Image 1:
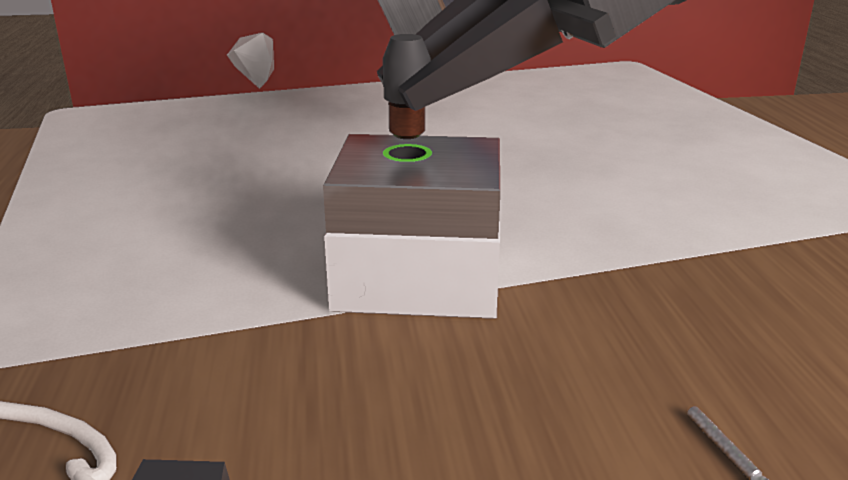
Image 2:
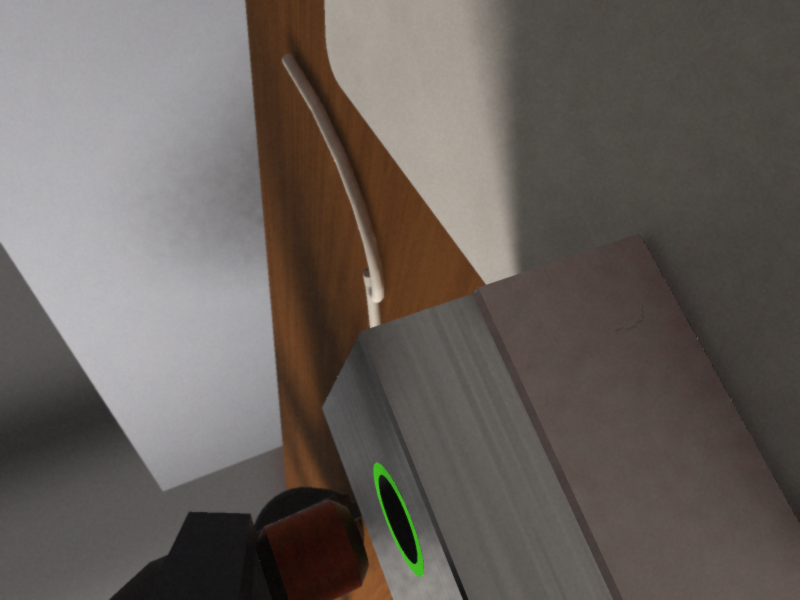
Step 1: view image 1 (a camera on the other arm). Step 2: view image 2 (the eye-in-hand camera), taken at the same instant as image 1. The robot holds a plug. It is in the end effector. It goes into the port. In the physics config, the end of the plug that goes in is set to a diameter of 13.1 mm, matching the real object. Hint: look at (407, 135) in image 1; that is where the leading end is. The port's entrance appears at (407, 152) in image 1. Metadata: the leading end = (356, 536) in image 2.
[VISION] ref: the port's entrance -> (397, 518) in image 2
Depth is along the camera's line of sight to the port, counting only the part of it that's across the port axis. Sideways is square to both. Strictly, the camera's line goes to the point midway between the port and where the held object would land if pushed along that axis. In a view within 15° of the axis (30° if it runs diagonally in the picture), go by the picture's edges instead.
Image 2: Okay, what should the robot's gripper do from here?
It's lined up and straight, so guide it straight in.
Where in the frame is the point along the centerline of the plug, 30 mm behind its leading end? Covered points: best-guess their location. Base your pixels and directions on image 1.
(406, 51)
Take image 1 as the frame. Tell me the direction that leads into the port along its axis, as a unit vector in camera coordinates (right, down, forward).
[0.00, 0.89, 0.45]
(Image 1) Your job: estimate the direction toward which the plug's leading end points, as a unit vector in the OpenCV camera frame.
[0.00, 0.89, 0.46]
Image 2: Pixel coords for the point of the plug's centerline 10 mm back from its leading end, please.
(292, 565)
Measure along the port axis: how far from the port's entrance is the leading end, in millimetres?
6.7 mm
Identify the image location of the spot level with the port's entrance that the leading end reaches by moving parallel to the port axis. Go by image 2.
(397, 518)
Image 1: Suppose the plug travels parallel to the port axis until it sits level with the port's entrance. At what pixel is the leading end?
(407, 152)
